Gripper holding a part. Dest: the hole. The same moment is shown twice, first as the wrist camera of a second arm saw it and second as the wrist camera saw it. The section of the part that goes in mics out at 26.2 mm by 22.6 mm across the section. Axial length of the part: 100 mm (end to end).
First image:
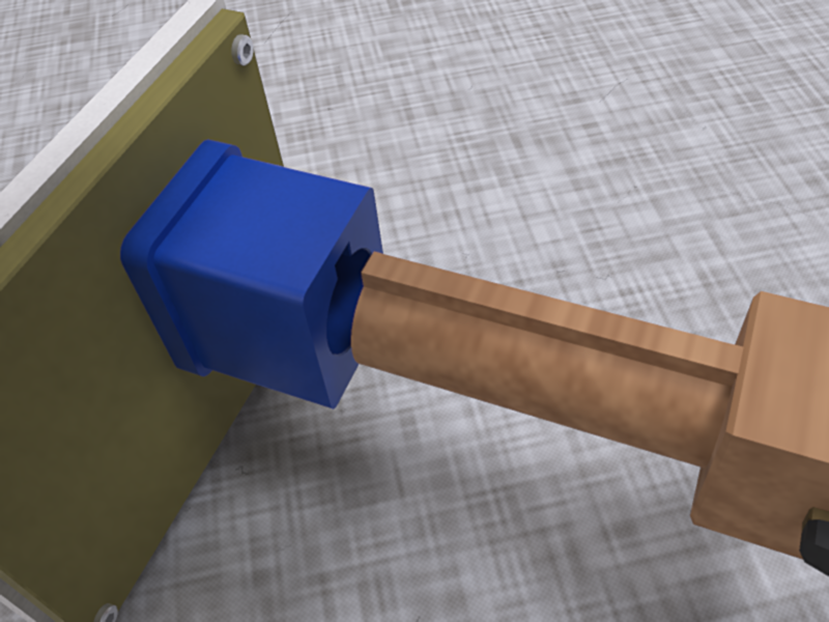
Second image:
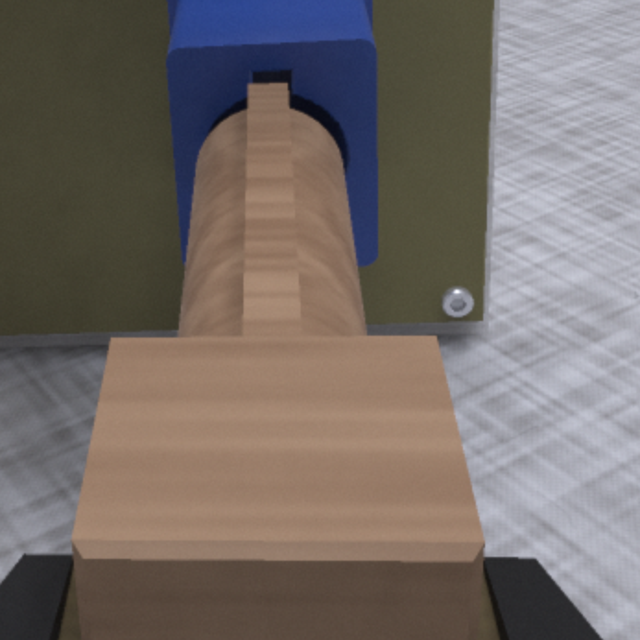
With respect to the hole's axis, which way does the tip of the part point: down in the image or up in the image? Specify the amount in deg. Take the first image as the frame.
0.0°
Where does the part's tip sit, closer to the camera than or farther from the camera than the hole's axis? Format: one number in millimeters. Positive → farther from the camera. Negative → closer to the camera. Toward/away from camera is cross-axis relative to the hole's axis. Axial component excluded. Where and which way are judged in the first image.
-0.9
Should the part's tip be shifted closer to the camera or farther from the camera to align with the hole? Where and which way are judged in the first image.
farther
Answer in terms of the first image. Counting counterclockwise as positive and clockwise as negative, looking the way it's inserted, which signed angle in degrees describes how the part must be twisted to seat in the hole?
1.6°
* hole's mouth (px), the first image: (352, 302)
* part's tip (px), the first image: (375, 311)
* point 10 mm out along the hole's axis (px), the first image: (396, 314)
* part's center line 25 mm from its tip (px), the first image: (490, 343)
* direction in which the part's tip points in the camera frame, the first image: [-0.92, -0.26, 0.29]
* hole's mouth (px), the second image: (275, 160)
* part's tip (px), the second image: (269, 174)
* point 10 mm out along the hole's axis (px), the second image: (276, 188)
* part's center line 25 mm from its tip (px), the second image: (270, 253)
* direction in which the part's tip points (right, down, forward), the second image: [0.06, -0.42, 0.91]
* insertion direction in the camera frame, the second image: [0.06, -0.42, 0.91]
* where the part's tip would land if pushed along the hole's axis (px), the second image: (269, 158)
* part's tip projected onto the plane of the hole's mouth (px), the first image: (349, 304)
